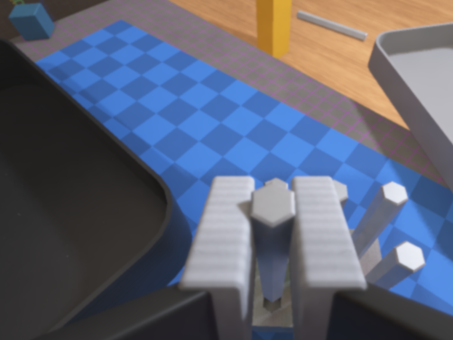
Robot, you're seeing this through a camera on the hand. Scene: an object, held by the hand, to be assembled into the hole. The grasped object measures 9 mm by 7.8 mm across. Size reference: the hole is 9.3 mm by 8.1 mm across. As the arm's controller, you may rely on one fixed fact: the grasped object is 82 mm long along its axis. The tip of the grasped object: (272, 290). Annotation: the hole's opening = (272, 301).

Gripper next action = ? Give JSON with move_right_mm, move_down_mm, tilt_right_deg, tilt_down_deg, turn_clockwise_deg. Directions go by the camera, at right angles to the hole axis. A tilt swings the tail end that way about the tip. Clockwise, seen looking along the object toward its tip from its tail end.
{"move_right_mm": 0.0, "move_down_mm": 0.0, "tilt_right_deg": 0, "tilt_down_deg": -2, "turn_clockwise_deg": 2}

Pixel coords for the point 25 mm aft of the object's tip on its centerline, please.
(272, 276)

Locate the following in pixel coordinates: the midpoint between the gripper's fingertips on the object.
(272, 216)

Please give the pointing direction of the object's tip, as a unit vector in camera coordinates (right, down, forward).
[0.00, 0.54, 0.84]

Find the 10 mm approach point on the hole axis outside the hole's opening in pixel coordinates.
(272, 297)

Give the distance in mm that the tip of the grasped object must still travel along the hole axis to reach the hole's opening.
Can't tell exactly from nearly end-on: probably 9 to 25 mm. A side view would settle it.

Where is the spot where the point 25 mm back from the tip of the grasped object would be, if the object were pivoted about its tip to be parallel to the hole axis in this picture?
(273, 274)

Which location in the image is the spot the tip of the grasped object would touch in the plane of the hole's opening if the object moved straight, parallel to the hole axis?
(272, 301)

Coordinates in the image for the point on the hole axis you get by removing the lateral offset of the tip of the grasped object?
(272, 290)
